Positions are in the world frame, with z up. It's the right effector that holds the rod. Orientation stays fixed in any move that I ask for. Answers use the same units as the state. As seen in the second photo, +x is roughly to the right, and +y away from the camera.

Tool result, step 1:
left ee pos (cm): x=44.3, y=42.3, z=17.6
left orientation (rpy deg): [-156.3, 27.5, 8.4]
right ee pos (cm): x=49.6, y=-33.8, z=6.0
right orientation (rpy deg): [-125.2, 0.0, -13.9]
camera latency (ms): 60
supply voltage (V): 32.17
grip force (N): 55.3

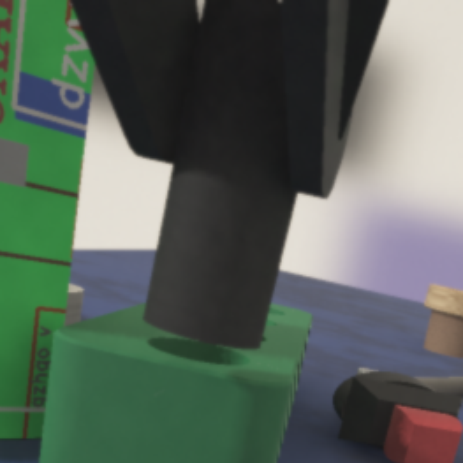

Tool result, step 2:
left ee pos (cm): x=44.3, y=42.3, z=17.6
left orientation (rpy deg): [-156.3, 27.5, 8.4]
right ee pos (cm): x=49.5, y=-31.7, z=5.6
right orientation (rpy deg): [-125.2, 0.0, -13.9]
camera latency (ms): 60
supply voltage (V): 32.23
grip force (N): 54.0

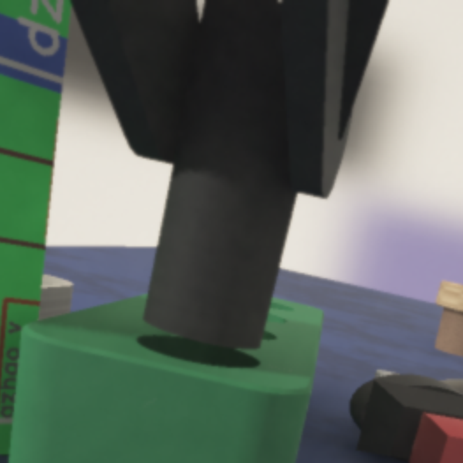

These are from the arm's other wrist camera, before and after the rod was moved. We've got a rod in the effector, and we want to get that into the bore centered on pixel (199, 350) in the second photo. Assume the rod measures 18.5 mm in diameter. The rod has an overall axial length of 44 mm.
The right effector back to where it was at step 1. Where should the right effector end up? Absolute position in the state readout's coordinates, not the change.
x=49.6, y=-33.8, z=6.0
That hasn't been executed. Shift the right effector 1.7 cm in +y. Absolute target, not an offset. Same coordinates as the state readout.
x=49.5, y=-30.0, z=5.6
